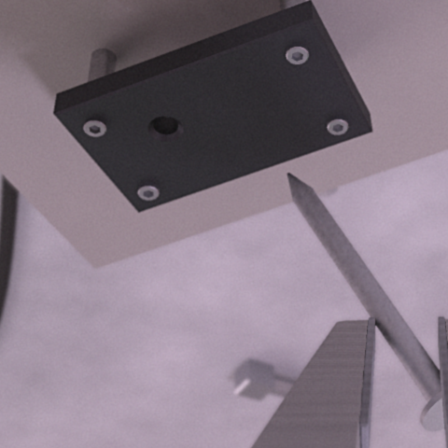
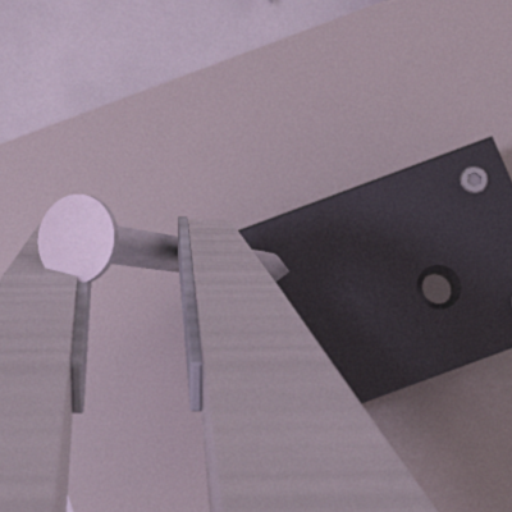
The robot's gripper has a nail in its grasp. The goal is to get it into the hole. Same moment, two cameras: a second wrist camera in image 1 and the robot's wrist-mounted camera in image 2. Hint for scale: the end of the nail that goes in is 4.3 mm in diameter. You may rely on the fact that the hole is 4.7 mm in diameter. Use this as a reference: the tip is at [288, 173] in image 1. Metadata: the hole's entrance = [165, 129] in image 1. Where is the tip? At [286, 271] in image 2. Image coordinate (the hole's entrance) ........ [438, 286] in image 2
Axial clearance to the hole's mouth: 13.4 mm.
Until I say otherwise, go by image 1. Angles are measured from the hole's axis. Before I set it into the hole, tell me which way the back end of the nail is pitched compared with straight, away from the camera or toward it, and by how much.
Toward the camera by 4°
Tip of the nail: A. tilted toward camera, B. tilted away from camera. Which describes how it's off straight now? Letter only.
B
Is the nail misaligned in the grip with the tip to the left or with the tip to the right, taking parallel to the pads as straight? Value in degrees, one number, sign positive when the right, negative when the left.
-29
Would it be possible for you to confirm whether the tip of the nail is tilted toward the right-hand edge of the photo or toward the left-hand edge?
It is tilted toward the left-hand edge.
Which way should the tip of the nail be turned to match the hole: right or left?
Right
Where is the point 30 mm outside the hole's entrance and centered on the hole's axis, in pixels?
[159, 247]
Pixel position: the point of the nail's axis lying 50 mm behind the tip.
[422, 370]
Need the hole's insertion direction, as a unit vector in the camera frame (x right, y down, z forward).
[-0.14, -0.72, 0.68]
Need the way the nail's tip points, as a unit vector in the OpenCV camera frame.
[-0.50, -0.62, 0.60]
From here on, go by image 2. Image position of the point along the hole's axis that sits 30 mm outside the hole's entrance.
[460, 269]
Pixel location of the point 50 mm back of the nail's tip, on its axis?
[113, 244]
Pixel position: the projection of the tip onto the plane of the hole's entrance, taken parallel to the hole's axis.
[287, 278]
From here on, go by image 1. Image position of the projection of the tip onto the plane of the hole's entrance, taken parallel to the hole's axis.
[285, 124]
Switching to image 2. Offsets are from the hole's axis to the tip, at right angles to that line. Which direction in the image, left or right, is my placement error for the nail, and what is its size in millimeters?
Left, 23 mm
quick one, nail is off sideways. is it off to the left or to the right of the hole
to the left
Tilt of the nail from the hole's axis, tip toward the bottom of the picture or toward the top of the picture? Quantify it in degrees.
up, 1°
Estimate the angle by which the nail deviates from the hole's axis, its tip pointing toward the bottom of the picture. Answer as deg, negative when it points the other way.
-1
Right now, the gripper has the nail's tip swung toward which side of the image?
Right
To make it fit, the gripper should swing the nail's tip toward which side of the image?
Left
